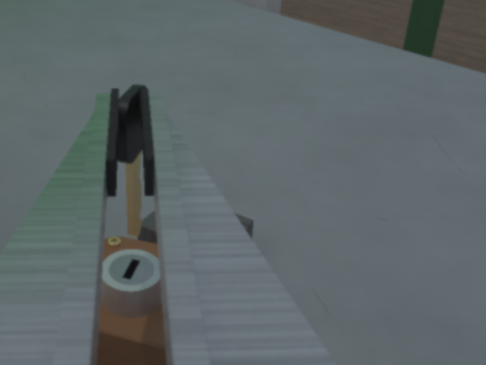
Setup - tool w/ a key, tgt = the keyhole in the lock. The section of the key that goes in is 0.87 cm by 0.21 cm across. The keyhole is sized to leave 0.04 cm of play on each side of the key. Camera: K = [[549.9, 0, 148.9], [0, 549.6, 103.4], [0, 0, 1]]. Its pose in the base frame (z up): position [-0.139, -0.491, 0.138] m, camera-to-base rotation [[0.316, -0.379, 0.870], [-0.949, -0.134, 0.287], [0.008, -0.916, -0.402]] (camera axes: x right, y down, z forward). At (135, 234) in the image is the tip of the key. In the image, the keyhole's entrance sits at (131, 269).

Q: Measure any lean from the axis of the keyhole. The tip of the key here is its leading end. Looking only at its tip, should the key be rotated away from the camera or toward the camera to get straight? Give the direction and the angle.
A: Away from the camera, 2°

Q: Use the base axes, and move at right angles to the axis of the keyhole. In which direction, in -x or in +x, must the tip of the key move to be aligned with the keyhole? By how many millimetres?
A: 3 mm +x

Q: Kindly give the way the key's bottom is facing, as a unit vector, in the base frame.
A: [-0.03, -0.03, -1.00]

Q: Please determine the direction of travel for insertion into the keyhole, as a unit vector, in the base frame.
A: [0.00, 0.00, -1.00]

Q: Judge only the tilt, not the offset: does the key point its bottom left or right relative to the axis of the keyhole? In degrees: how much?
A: 1° right

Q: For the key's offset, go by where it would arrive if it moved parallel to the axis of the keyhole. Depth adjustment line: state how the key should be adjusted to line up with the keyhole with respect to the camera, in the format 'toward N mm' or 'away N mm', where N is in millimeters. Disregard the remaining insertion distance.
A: away 3 mm

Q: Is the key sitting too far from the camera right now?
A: No

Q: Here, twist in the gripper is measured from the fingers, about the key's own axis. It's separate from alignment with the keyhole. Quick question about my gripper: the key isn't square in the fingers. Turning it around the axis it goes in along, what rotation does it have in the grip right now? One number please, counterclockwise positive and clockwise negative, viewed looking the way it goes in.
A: -19°

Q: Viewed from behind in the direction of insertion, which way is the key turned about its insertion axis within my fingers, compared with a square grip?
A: Clockwise

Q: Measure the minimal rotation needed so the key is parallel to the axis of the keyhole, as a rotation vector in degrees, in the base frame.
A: [2, -2, 0]

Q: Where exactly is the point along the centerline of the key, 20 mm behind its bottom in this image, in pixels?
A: (134, 176)

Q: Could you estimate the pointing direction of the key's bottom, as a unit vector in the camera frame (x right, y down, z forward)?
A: [0.01, 0.93, 0.36]

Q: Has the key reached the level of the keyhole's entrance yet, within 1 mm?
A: no

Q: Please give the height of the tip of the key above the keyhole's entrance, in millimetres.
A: 16

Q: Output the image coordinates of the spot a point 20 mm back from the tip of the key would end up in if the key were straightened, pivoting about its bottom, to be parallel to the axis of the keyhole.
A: (135, 178)

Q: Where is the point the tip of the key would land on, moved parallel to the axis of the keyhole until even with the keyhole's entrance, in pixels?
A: (135, 276)

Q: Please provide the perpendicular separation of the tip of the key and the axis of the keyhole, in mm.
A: 4
